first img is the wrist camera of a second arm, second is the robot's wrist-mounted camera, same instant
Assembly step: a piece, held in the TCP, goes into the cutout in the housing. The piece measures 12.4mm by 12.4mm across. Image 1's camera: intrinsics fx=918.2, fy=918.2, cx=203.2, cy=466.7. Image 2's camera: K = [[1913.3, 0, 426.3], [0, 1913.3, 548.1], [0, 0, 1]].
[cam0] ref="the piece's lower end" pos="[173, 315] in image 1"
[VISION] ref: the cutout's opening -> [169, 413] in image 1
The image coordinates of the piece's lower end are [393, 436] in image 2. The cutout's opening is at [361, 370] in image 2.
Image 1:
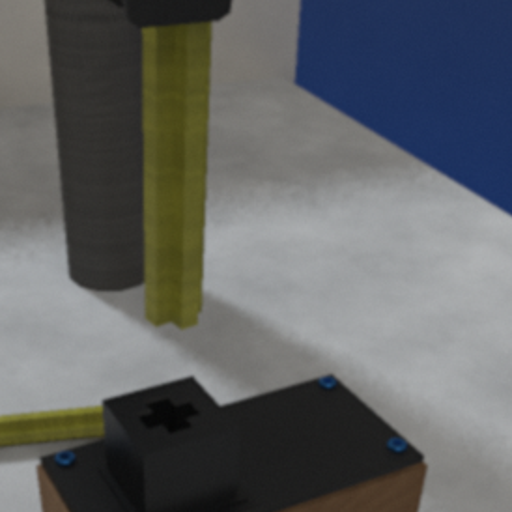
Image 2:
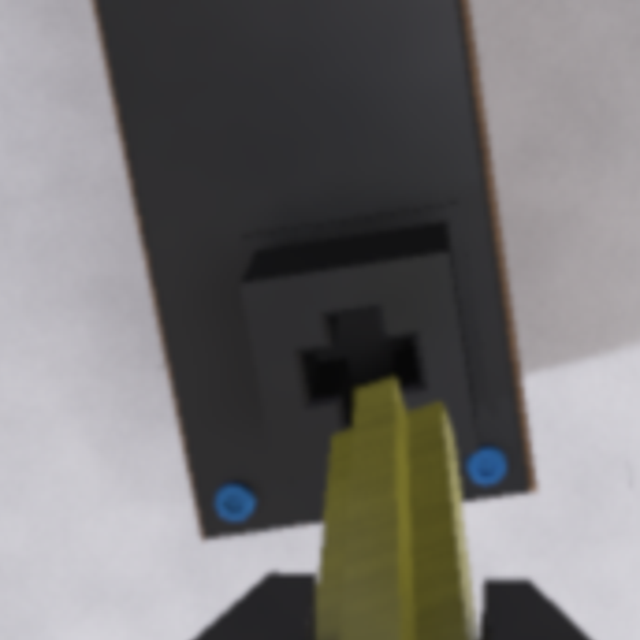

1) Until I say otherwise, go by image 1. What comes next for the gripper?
Roll the piece 9 degrees clockwise, as seen from its back end. Shift the piece 1.3 mm left and 4.2 mm away from the camera. Then slide it straight in.
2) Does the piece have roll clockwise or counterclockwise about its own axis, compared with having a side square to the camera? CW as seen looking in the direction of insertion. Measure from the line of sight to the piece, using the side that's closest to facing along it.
Counterclockwise
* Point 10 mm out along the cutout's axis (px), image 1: [169, 379]
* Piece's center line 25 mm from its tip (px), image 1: [175, 208]
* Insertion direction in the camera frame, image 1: [-0.01, 0.78, 0.62]
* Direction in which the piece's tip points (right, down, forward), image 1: [-0.03, 0.77, 0.63]
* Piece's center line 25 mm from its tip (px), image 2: [393, 505]
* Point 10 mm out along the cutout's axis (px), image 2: [358, 390]
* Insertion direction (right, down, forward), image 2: [0.00, -0.33, 0.94]
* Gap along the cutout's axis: 29.6 mm
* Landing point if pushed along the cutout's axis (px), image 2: [397, 369]
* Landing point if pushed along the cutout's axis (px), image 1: [174, 423]
